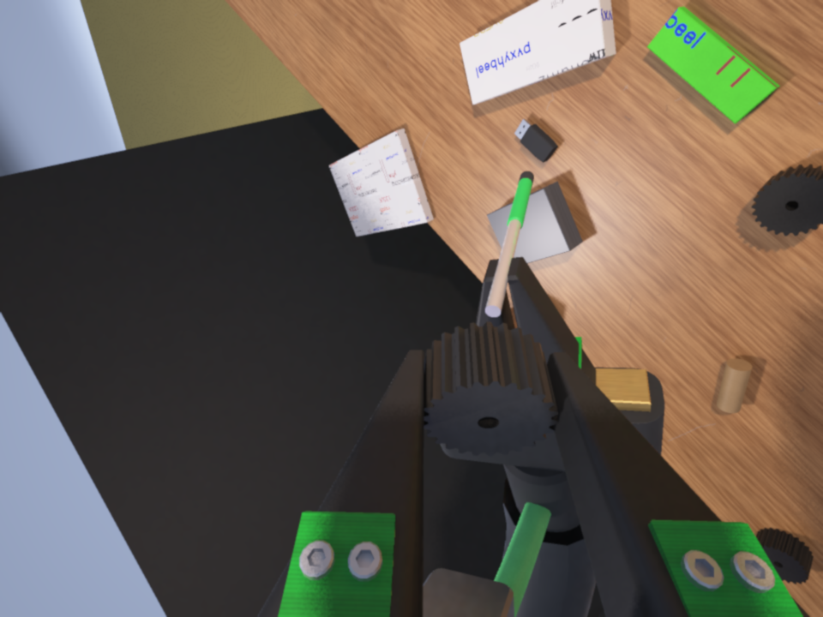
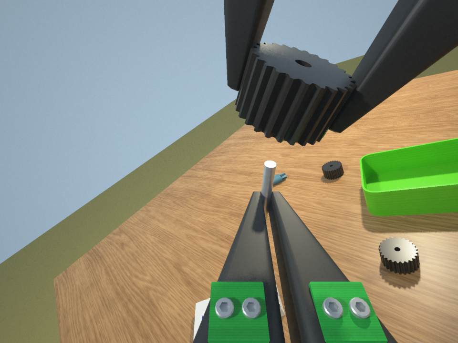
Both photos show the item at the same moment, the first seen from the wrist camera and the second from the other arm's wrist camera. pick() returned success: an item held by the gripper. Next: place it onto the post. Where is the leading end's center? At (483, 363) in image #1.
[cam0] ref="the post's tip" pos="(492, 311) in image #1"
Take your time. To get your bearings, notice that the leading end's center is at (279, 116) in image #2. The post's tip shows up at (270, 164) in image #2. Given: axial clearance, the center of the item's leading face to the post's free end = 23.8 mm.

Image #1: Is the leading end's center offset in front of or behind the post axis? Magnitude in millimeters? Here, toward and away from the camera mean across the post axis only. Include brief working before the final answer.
Image #1: leading end at (483, 363), post at (492, 311)
Image #2: leading end at (279, 116), post at (270, 164)
Let g be the gap along the axis, d the offset away from image #1's camera, and s the offset to the right in image #1
s ≈ 1.1 mm
In image #1 it looks 16.2 mm out along the axis: 0.67 g + 0.74 d = 16.2
In image #2 it looks 18.8 mm out along the axis: 0.8 g - 0.59 d - 0.09 s = 18.8
Solving: g = 23.8 mm, d = 0.3 mm
Answer: Behind, 0.3 mm
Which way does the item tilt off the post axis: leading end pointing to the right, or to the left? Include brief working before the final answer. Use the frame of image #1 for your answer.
Leading end at (483, 363)
20 mm back along its center line: (488, 422)
If it were straight, that would be at (469, 418)
The difference has a component of 19.0 px to the right
At about 3.83 px/mm, that's 19.0 / 3.83 = 5.0 mm
Its rear end leans asin(5.0 / 20) = 14° that way, so its leading end points to the left
Answer: Left
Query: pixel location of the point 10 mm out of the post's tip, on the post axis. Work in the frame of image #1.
(487, 331)
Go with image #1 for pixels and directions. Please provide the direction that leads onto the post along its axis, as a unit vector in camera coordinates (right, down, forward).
[0.30, -0.64, 0.70]
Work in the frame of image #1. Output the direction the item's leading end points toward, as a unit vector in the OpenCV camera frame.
[0.06, -0.68, 0.73]
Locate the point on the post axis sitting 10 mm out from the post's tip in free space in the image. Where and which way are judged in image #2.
(273, 145)
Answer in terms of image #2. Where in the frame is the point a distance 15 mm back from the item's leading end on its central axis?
(296, 78)
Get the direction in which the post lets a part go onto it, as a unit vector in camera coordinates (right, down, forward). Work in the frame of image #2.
[0.00, 0.78, 0.63]
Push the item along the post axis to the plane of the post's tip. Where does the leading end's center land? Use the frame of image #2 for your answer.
(272, 164)
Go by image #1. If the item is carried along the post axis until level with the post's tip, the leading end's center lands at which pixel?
(495, 312)
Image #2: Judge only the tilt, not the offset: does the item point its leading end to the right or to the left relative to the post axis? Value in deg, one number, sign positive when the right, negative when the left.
-14
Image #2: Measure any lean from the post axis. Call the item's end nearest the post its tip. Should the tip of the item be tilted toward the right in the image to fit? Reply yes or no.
yes
